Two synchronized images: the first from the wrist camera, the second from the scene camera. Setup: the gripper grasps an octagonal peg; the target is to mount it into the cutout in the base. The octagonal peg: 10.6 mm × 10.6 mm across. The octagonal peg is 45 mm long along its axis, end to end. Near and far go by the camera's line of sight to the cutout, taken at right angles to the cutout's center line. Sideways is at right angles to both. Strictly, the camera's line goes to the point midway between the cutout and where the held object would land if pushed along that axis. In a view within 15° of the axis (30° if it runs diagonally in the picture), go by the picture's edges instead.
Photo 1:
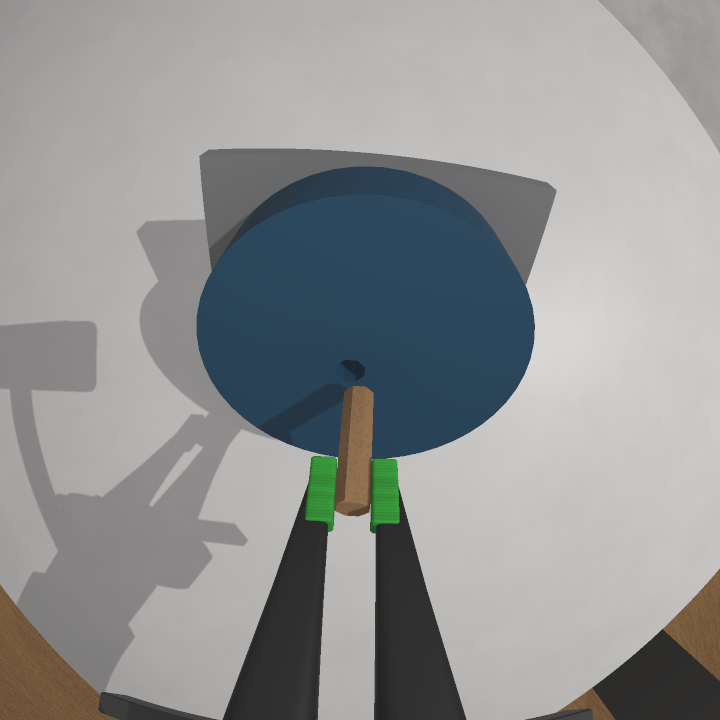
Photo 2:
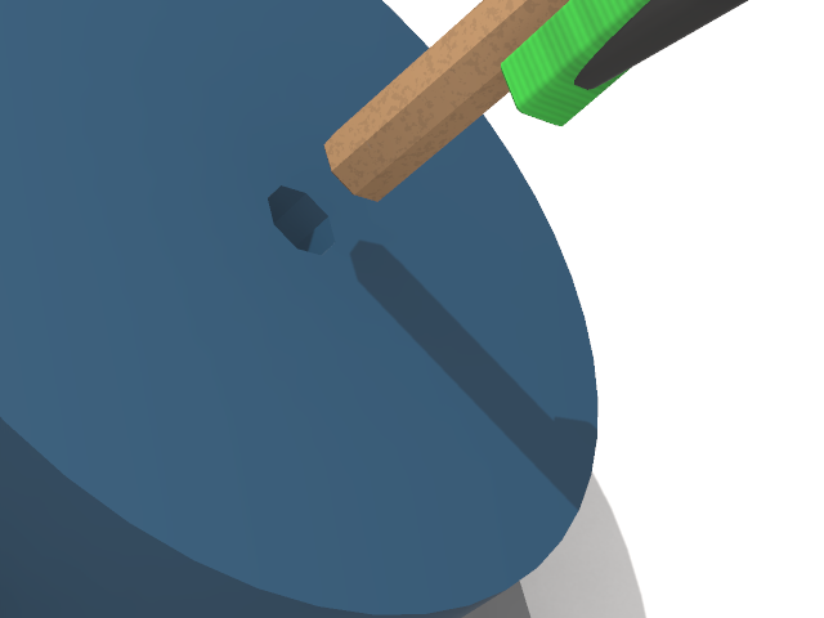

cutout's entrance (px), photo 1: (350, 370)
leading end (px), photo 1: (358, 395)
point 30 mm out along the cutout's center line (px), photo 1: (346, 435)
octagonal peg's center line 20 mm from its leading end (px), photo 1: (356, 440)
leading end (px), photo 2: (354, 168)
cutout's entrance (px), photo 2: (301, 220)
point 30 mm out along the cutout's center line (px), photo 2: (444, 87)
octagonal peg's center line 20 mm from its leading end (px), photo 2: (454, 82)
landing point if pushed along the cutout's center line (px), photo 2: (315, 204)
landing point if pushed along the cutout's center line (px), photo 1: (359, 378)

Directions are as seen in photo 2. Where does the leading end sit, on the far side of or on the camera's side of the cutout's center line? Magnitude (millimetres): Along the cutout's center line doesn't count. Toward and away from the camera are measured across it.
5 mm to the far side

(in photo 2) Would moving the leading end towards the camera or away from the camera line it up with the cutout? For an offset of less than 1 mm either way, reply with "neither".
towards

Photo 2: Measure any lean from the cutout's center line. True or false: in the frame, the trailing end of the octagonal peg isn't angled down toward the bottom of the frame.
False

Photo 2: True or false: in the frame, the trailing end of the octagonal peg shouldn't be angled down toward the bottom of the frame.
True
